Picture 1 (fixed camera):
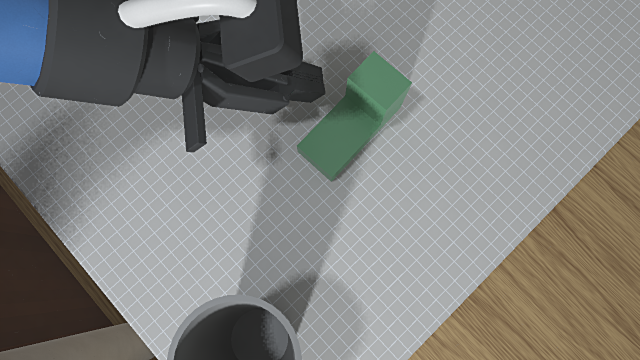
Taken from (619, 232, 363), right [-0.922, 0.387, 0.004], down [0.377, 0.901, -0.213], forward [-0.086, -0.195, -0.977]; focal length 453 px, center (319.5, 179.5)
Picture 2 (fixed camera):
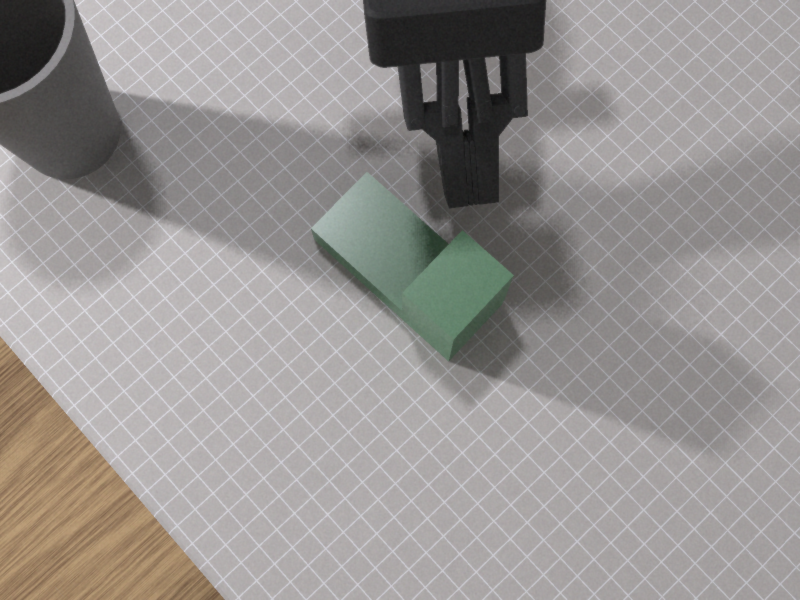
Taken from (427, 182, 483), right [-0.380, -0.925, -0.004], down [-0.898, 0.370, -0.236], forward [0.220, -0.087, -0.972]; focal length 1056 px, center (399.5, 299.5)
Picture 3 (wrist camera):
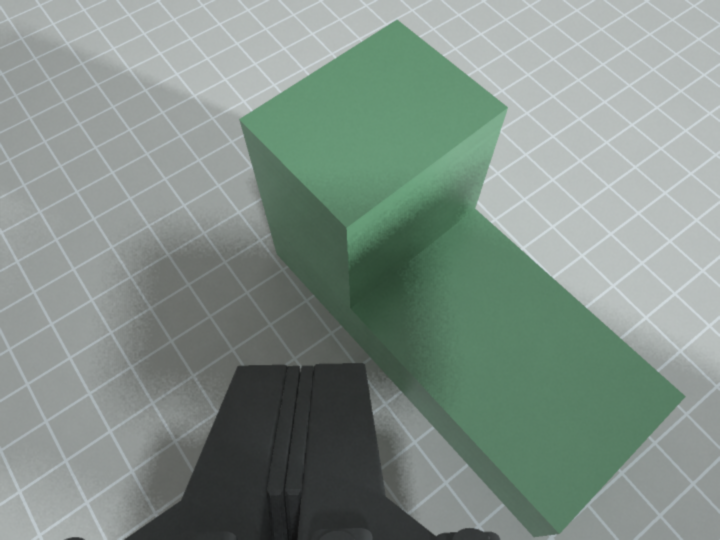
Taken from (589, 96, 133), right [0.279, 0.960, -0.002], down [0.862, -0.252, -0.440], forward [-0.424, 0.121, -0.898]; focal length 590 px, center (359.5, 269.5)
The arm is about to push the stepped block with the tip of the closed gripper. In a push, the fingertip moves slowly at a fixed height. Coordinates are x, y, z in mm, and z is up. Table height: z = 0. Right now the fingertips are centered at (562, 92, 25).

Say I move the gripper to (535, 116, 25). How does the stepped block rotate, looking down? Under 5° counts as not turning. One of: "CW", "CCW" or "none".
CW

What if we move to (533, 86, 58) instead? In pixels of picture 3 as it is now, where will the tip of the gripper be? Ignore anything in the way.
(197, 185)

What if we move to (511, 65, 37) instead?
(101, 182)

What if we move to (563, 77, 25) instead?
(223, 436)
